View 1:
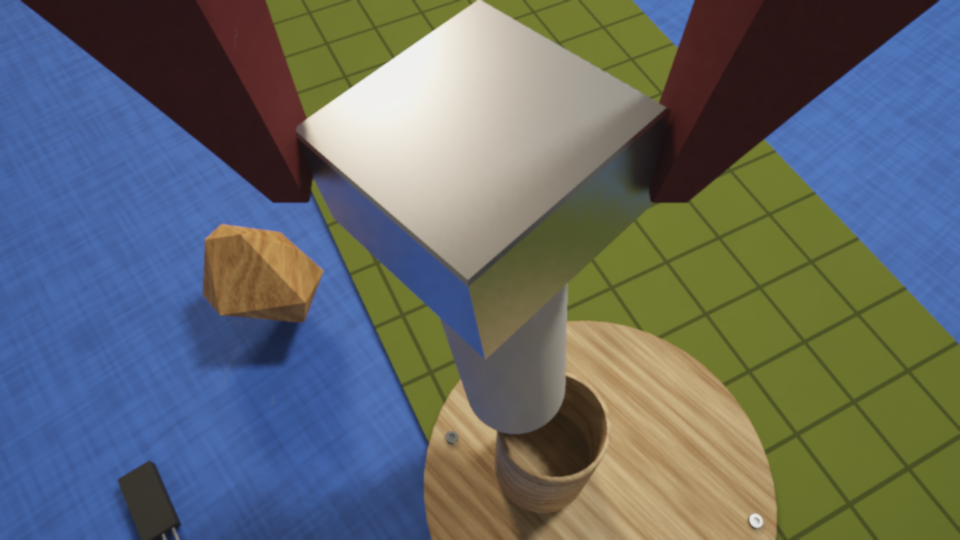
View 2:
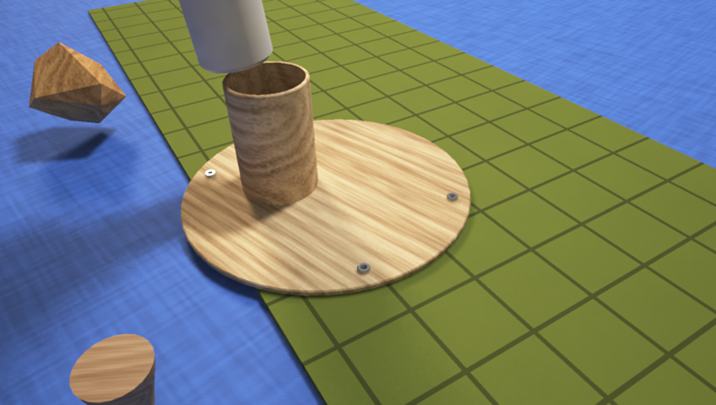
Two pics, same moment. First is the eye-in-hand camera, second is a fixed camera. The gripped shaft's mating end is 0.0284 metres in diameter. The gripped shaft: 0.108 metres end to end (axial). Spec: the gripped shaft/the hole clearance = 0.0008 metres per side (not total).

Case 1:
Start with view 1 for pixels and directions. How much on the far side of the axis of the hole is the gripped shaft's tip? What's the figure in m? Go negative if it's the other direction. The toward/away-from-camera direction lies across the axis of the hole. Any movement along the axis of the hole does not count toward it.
0.0062
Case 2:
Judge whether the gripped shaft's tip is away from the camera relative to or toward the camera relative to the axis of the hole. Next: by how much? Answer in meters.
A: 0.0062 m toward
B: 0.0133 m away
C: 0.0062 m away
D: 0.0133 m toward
C
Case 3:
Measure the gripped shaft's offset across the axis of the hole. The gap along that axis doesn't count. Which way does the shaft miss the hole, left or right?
left
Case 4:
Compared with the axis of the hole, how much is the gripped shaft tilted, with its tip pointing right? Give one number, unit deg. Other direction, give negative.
6
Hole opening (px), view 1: [554, 423]
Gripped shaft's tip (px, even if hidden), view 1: [515, 387]
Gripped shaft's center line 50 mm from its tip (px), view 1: [502, 305]
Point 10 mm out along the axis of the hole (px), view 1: [558, 412]
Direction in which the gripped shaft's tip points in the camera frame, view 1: [0.10, 0.52, 0.85]
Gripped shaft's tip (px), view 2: [237, 60]
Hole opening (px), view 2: [266, 77]
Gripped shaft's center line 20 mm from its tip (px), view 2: [223, 7]
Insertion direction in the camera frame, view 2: [0.02, 0.80, 0.60]
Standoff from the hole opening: 0.0035 m
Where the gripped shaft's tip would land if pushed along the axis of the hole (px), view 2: [239, 69]
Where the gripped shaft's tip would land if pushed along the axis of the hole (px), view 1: [514, 391]
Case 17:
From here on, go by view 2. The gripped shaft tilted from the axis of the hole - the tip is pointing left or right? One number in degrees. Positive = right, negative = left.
6
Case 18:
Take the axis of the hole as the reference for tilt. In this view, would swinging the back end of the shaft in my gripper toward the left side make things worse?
Yes
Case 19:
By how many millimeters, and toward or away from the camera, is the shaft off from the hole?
10.9 mm away from the camera.
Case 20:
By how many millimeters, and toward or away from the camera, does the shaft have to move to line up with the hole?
10.9 mm toward the camera.
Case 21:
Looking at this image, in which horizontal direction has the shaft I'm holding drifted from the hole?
To the left.
